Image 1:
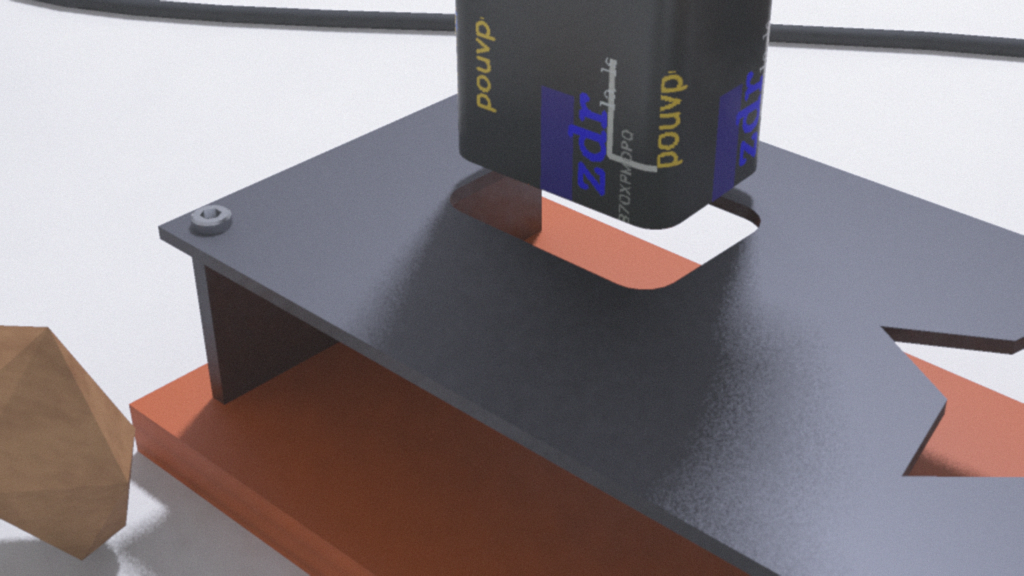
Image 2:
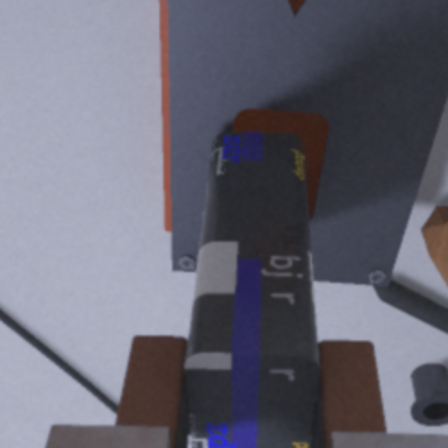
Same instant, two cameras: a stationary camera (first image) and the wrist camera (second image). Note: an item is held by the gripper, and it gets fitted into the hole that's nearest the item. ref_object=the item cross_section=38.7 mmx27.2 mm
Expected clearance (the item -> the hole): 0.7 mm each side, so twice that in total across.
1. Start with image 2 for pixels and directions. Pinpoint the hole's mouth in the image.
(275,171)

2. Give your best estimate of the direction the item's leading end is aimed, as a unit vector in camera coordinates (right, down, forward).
[0.03, -0.72, 0.69]

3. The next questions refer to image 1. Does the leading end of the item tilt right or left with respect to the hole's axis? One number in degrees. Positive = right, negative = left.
-1

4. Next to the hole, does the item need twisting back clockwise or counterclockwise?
clockwise

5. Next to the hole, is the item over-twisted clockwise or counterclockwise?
counterclockwise

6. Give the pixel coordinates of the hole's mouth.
(602,208)

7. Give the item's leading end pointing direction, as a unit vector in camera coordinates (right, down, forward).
[0.00, 0.84, 0.54]

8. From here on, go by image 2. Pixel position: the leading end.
(256,189)

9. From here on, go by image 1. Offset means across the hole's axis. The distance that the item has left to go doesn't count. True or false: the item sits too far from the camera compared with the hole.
True

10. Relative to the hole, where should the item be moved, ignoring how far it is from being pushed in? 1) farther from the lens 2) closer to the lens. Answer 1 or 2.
2

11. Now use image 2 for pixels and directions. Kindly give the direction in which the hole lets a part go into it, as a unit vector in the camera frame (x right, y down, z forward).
[0.03, -0.73, 0.68]

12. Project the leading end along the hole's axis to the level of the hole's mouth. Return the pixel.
(256,181)

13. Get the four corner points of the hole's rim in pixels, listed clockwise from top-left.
(233,106), (332,114), (311,227), (226,220)

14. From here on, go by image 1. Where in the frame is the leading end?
(606,158)

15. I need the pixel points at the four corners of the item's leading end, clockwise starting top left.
(445,153), (559,92), (768,164), (661,237)

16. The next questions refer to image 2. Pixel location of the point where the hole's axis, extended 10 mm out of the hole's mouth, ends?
(275,189)

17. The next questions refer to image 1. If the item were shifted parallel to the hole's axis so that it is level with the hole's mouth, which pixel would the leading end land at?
(605,186)

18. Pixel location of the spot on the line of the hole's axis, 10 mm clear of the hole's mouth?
(604,146)

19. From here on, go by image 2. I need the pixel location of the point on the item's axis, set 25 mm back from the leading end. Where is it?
(255,237)

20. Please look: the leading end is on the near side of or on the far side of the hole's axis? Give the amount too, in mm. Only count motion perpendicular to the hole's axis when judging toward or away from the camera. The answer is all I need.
3.7 mm to the far side

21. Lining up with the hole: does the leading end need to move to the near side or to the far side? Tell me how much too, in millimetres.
3.7 mm to the near side
